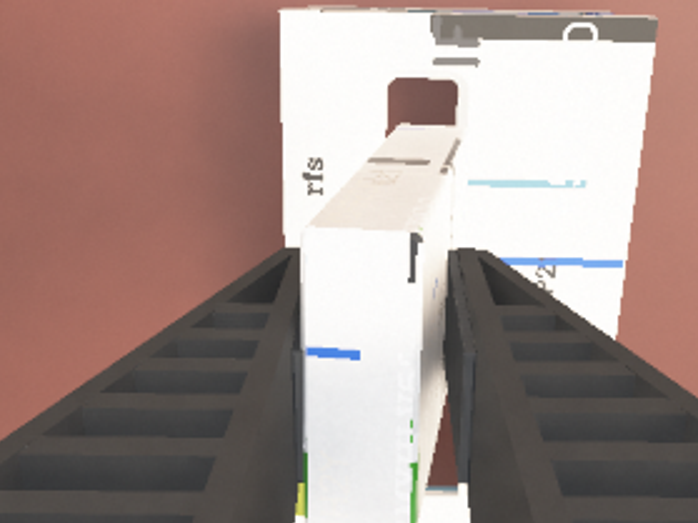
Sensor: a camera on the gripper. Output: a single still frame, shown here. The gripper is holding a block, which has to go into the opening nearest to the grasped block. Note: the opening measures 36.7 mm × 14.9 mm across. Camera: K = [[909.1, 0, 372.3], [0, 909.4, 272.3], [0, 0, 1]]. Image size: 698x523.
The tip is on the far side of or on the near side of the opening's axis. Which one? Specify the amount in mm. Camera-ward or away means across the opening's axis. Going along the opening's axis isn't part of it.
near side, 3 mm
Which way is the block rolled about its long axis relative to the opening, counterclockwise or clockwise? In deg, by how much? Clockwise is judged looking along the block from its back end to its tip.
counterclockwise, 1°
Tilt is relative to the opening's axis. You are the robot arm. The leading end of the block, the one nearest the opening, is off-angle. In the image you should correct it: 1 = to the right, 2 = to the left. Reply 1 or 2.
2
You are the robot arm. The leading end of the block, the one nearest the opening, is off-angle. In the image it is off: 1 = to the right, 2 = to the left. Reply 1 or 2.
1
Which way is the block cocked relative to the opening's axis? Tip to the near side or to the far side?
far side
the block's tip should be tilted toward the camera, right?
yes
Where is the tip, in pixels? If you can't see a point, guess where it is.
(430, 226)
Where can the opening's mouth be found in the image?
(420, 166)
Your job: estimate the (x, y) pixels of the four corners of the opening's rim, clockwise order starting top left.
(387, 79), (460, 80), (451, 248), (383, 247)
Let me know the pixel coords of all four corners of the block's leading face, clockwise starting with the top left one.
(400, 126), (466, 129), (458, 320), (396, 315)
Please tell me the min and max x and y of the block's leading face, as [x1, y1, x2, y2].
[396, 126, 466, 320]
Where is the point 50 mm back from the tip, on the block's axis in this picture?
(383, 338)
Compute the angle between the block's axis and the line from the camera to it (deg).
16°
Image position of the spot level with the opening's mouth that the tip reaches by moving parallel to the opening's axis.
(421, 154)
